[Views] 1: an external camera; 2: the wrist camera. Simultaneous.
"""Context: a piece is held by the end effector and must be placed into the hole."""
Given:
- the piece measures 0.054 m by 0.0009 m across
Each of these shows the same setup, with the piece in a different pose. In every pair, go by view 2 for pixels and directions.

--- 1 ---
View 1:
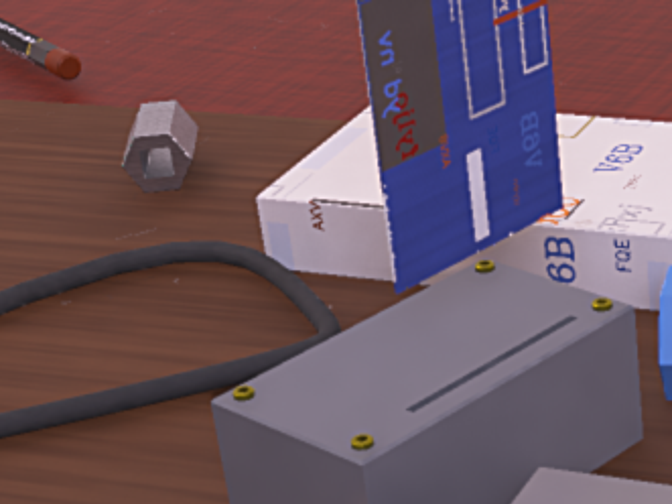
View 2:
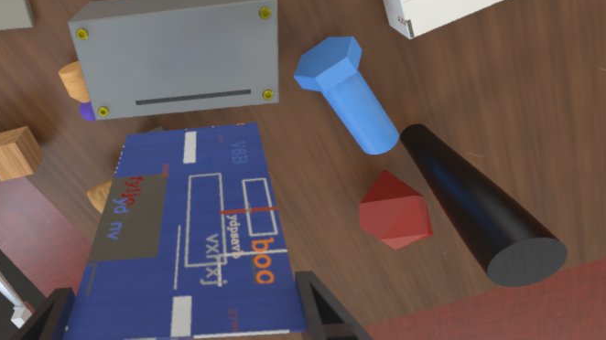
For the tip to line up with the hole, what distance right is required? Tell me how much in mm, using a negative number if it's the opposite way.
0.0
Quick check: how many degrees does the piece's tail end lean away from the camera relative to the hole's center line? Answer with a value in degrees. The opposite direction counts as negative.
0
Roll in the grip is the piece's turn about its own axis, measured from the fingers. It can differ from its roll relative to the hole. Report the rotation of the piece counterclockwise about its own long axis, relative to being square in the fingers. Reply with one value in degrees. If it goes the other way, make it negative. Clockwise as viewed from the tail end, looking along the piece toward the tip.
0
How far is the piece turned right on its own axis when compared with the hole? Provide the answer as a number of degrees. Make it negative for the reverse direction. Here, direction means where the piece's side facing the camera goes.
0
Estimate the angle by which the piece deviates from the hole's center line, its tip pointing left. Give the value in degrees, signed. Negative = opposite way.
0
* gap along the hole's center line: 28.5 mm

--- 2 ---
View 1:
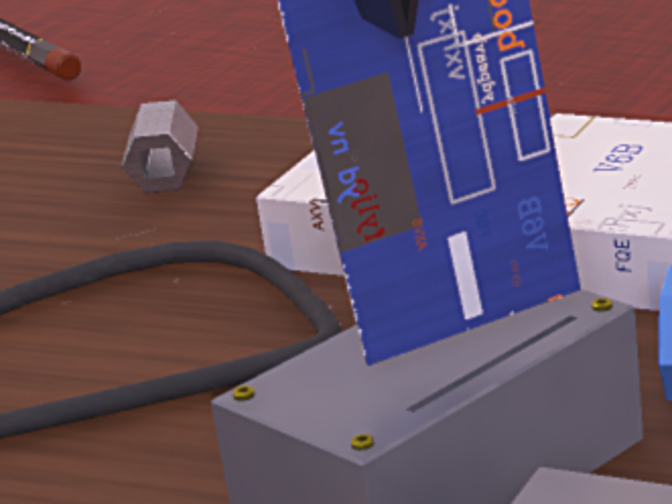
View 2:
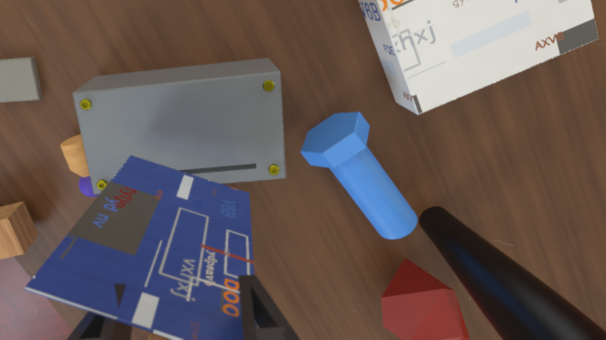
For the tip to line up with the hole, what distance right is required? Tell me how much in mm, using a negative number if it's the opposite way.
2.5
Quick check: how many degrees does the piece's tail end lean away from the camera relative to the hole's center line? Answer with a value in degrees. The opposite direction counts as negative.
-3
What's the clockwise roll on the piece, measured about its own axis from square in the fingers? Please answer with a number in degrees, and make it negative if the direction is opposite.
23
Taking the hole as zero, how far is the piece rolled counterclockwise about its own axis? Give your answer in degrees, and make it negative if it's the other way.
-23
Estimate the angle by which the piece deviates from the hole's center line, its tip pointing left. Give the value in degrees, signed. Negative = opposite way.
-4
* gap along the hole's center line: 9.1 mm

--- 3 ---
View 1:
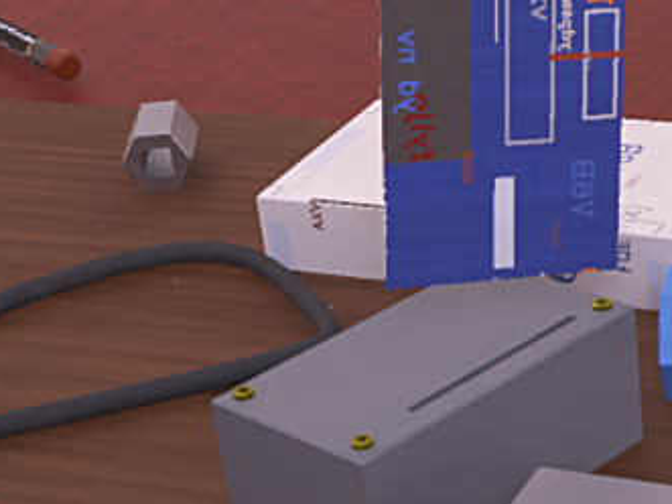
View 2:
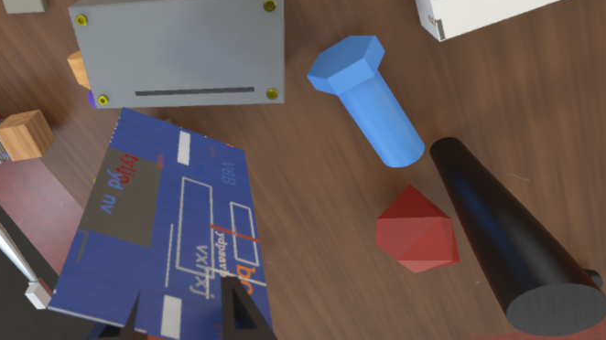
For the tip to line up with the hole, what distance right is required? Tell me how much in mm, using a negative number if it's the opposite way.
-2.2
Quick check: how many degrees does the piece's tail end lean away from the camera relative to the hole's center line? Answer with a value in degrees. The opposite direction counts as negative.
-3
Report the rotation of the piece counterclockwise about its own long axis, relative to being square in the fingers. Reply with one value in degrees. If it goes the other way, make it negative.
-30
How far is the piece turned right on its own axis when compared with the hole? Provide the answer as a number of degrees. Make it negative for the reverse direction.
30
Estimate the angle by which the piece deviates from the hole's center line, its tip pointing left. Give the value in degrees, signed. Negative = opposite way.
7
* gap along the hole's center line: 22.9 mm

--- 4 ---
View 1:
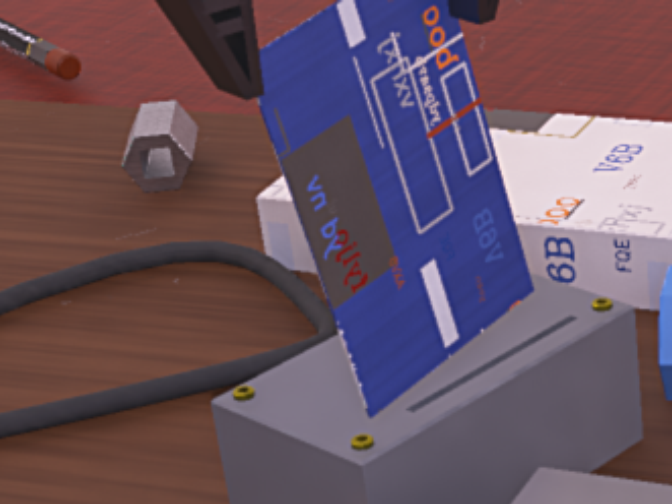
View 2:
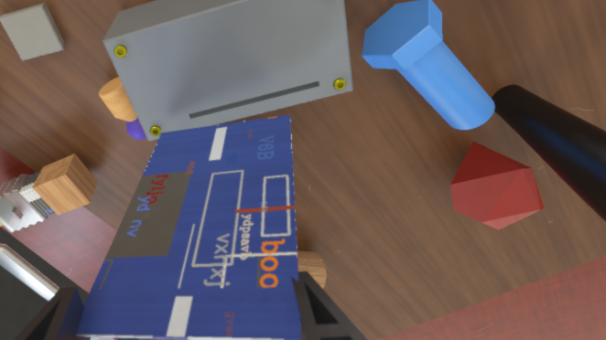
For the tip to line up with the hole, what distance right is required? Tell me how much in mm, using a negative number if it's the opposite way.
13.8
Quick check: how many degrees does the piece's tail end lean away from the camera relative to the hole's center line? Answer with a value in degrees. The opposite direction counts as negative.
-2
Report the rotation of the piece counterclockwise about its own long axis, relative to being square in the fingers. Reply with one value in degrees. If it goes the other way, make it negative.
9
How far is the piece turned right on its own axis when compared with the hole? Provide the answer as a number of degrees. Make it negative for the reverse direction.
1
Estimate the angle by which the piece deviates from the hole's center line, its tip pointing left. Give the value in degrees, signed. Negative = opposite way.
-10
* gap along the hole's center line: 9.2 mm
